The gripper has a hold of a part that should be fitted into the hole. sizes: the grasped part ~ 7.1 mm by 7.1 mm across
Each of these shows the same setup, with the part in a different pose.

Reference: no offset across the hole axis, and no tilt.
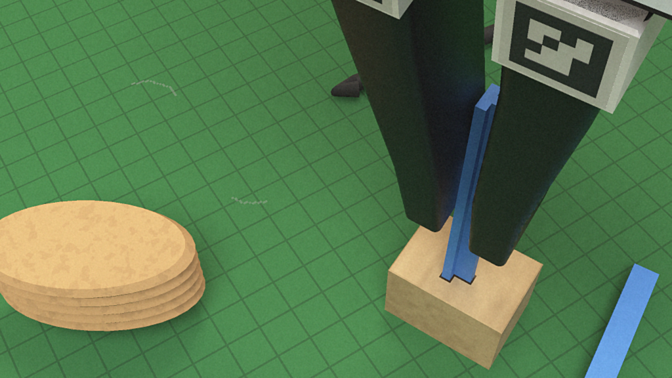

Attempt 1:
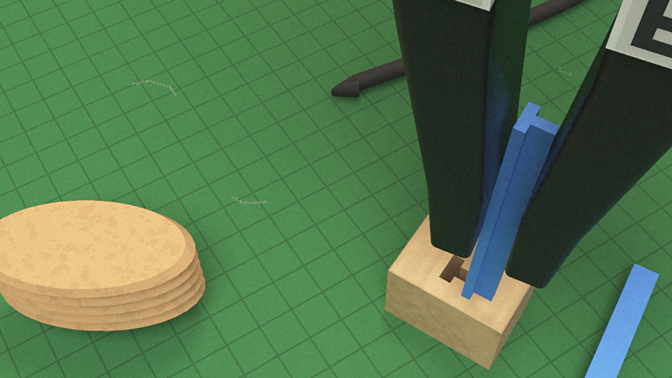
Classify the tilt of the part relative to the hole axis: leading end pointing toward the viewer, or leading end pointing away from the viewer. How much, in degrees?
1 deg away
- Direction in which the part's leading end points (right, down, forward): [-0.01, 0.55, 0.83]
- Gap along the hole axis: 0.72 cm

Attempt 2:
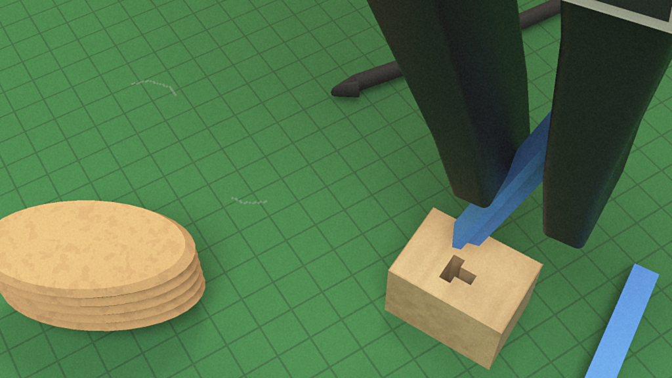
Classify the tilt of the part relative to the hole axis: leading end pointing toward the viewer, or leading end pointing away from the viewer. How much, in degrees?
1 deg away
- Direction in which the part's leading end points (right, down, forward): [-0.27, 0.48, 0.84]
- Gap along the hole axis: 1.30 cm

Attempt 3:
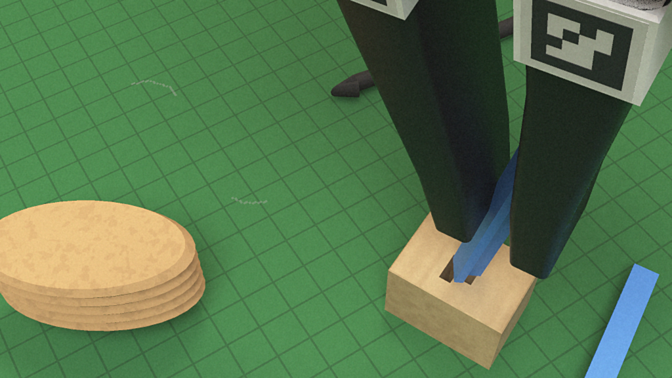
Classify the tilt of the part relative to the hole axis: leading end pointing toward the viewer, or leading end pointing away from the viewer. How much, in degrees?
2 deg away
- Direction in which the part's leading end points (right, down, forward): [-0.13, 0.50, 0.85]
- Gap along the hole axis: 0.07 cm

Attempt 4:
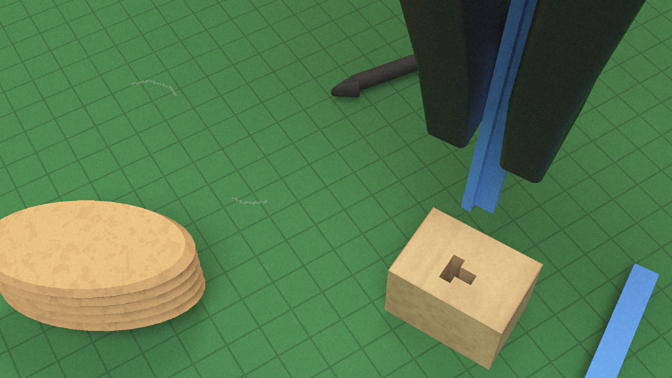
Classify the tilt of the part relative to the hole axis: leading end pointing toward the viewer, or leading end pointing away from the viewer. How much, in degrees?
0 deg
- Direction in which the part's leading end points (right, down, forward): [-0.01, 0.57, 0.82]
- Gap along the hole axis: 2.68 cm
